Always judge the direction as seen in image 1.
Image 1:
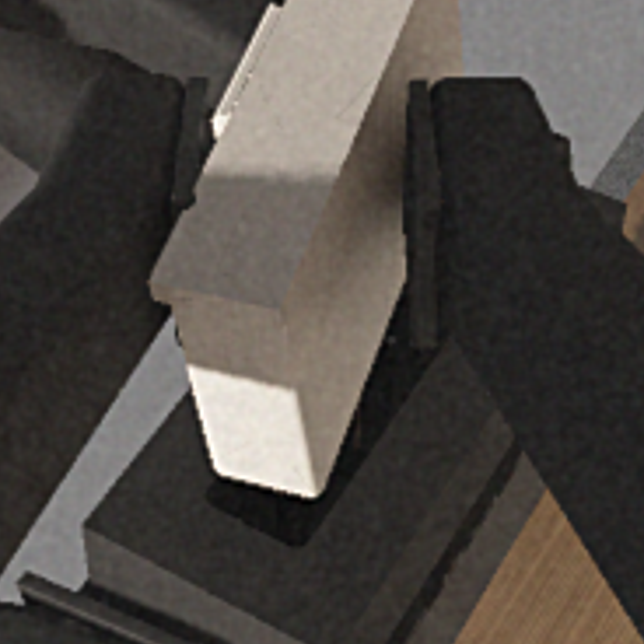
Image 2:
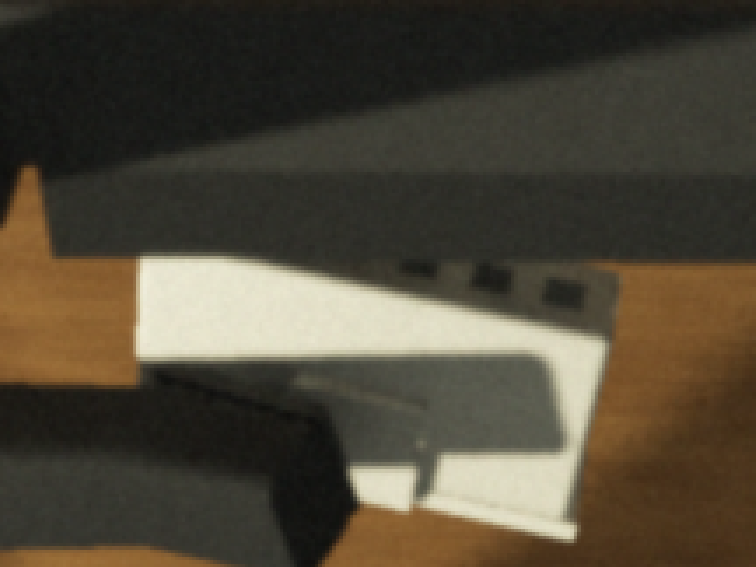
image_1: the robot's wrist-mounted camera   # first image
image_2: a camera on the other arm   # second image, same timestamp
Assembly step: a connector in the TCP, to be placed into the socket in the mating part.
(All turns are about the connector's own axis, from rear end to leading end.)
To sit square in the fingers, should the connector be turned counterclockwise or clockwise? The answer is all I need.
Counterclockwise
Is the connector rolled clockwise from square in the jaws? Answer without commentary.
Yes
